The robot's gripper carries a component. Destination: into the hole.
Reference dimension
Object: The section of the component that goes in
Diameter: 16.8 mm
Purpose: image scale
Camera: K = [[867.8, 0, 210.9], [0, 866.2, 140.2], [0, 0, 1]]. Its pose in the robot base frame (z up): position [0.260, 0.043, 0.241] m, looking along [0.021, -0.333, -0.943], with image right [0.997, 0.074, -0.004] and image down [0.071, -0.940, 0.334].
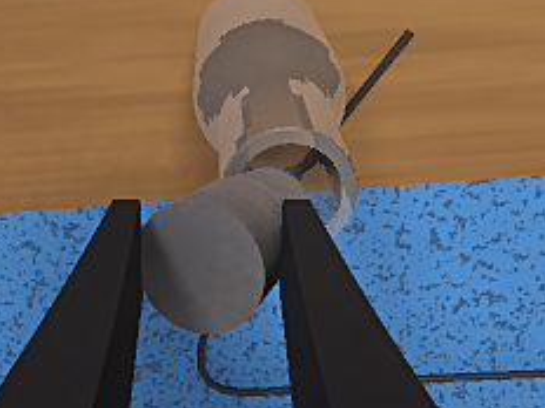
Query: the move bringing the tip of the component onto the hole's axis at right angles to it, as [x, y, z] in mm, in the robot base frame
[3.4, 0.5, 0.0]
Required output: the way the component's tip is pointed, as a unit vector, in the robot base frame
[0.38, -0.09, -0.92]
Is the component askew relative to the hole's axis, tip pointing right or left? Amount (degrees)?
Right, 20°
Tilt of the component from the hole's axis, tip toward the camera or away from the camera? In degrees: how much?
Away, 12°
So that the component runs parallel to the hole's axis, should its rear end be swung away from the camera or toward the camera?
Away
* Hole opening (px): (289, 192)
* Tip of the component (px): (270, 208)
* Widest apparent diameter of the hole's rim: 106 px
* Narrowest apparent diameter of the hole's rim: 96 px
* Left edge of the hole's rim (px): (237, 201)
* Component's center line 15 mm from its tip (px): (236, 236)
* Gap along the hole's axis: 6 mm
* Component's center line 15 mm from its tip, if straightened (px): (276, 251)
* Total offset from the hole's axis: 3 mm
